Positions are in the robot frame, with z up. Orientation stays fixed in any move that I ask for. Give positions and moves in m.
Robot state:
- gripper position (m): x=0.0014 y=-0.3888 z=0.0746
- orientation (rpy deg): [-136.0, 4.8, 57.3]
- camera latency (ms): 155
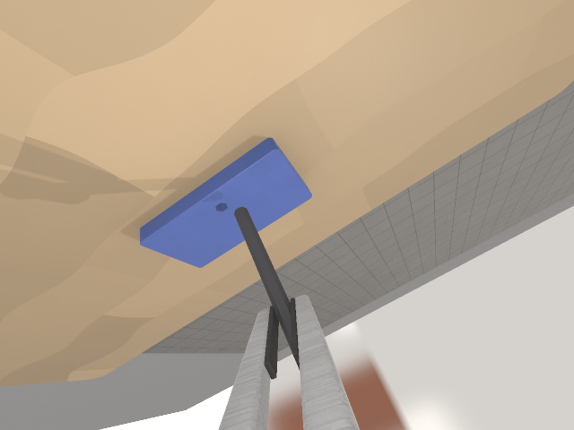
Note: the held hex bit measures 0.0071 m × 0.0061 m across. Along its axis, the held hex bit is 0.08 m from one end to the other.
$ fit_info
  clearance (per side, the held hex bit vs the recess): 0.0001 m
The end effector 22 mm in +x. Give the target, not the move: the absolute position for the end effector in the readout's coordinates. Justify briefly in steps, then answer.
Now at x=0.0014 y=-0.3888 z=0.0746
Move by x=0.0220 y=0.0000 z=0.0000
x: 0.0014 + 0.0220 = 0.0234
y: -0.3888 + 0.0000 = -0.3888
z: 0.0746 + 0.0000 = 0.0746
Answer: x=0.0234 y=-0.3888 z=0.0746
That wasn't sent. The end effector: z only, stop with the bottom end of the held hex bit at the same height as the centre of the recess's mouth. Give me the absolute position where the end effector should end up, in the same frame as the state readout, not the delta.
x=0.0014 y=-0.3888 z=0.0632
